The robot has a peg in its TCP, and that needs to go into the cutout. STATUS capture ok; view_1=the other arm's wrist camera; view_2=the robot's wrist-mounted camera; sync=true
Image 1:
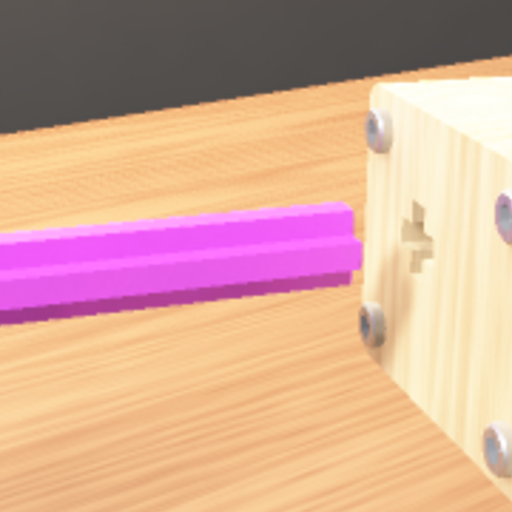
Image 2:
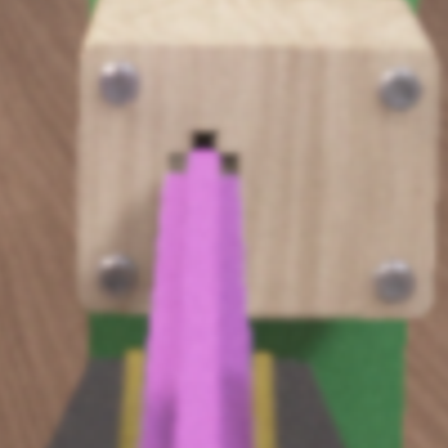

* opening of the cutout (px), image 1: (417,241)
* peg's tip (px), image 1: (349,243)
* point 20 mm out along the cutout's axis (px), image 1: (265,257)
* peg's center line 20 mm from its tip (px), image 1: (191,259)
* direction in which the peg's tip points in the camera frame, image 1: [0.91, -0.05, 0.41]
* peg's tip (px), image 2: (202,187)
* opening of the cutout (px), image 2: (204,165)
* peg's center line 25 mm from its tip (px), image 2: (200,275)
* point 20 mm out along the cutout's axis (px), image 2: (203,227)
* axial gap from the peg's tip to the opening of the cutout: 0.0091 m
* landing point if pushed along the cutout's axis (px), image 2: (202,161)
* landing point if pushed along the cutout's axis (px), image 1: (416,236)
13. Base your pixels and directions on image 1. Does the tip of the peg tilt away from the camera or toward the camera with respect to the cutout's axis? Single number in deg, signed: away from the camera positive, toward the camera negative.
0
